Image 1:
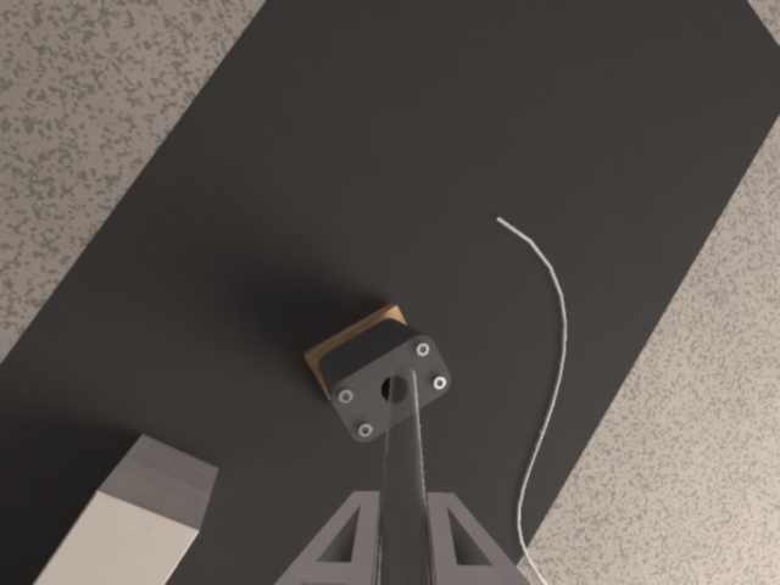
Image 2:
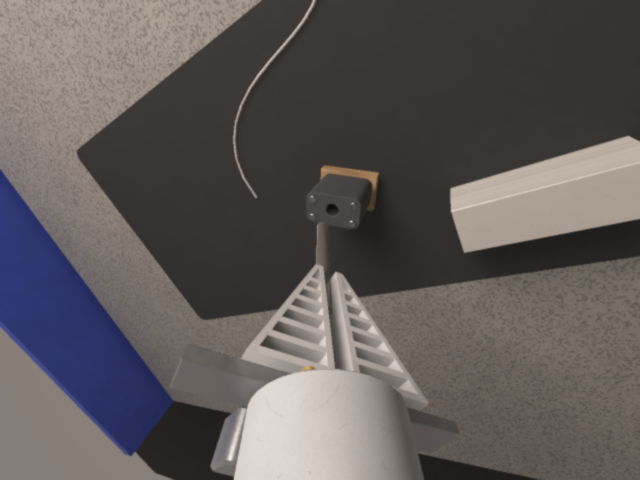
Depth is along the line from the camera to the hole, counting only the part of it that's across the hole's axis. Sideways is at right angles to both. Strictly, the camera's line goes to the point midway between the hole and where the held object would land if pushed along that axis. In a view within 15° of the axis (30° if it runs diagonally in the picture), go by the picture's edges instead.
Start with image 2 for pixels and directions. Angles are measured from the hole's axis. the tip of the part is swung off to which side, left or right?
left
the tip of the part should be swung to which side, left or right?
right
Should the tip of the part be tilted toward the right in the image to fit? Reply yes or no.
yes
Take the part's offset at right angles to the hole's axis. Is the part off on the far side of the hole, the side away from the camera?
Yes
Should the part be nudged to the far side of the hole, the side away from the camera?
No
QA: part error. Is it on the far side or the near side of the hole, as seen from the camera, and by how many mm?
Far side, 8.5 mm
